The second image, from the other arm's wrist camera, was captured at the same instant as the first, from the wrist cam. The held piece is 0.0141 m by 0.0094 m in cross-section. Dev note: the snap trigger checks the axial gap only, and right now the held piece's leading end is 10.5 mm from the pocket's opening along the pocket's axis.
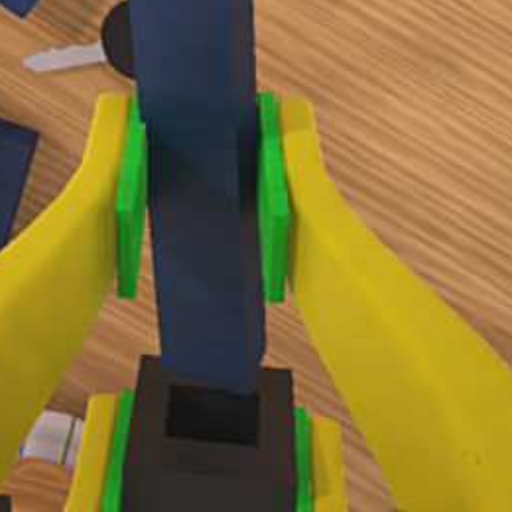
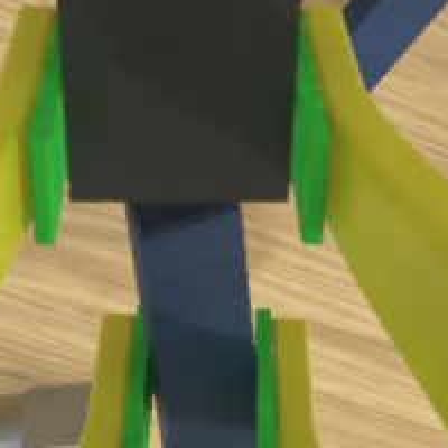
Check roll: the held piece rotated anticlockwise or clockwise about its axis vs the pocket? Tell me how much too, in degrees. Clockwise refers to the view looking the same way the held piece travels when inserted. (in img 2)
Clockwise, 17 degrees

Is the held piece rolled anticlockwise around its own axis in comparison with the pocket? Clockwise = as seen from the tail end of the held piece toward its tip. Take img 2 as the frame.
No

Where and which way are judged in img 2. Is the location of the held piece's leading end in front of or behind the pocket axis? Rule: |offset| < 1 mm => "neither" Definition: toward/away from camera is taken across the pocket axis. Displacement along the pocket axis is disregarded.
neither

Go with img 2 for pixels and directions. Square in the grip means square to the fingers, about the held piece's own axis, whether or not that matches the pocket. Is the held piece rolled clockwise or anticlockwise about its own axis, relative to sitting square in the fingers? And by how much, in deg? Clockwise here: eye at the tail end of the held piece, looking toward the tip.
Clockwise, 20 degrees

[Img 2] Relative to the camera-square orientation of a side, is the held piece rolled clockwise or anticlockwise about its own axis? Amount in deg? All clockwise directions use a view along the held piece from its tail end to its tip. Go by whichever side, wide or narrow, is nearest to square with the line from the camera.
Clockwise, 12 degrees

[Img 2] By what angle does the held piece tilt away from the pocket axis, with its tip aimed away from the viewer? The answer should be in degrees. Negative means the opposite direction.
2

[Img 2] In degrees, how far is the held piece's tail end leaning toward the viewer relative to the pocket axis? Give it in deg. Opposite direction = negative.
2

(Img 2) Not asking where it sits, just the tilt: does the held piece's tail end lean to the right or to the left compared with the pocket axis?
Right
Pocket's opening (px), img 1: (213, 414)
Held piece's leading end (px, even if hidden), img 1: (215, 362)
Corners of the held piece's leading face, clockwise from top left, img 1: (187, 333), (261, 354), (246, 395), (167, 372)
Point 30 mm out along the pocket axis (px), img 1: (222, 257)
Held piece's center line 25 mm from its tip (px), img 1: (206, 231)
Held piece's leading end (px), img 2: (180, 194)
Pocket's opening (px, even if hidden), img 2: (178, 134)
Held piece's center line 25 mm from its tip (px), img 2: (196, 325)
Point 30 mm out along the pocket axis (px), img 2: (178, 293)
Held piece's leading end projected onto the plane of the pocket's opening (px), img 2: (180, 136)
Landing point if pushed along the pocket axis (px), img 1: (212, 415)

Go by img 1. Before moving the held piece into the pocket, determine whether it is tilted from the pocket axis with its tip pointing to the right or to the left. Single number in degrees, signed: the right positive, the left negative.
6

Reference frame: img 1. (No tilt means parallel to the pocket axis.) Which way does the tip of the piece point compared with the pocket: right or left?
Right
